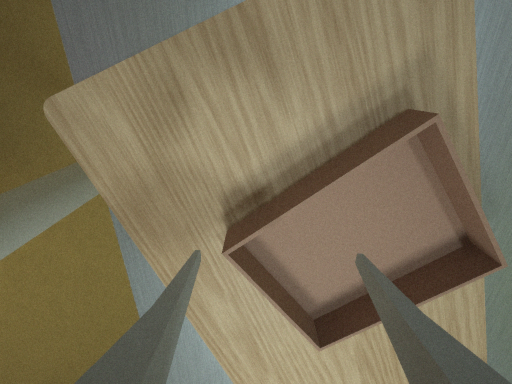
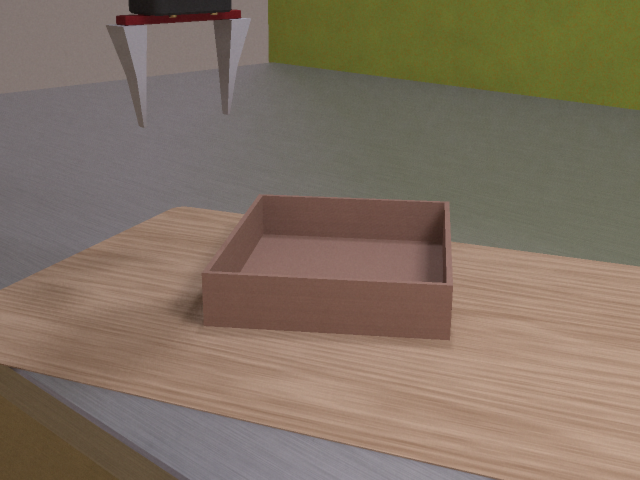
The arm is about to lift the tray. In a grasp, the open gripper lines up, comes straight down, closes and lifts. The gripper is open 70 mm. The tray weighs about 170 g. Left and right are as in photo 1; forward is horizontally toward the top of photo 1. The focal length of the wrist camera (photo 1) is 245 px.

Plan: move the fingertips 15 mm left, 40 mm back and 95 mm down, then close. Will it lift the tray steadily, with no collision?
No.

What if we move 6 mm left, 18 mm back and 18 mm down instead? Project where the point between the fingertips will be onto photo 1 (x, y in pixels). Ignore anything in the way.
(264, 261)

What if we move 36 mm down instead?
(274, 217)

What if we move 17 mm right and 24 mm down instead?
(307, 227)

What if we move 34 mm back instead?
(275, 311)
